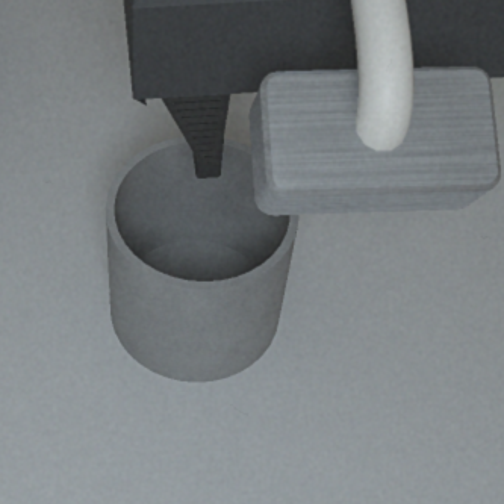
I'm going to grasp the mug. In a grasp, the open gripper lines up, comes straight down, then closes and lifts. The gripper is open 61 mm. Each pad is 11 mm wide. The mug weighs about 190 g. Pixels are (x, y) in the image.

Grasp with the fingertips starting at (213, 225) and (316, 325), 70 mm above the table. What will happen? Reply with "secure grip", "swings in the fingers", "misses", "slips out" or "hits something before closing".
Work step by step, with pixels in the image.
Way in: clear.
The fingers overlap it by 6 mm from their tips.
Width at the pads: 4 mm
Once gripped, the pads press on it about 5° from head-on.
Weight: about 190 g
Center of mass: (205, 261), 39 mm horizontally from the middle of where it's gripped
The pads can hold that.
Answer: secure grip
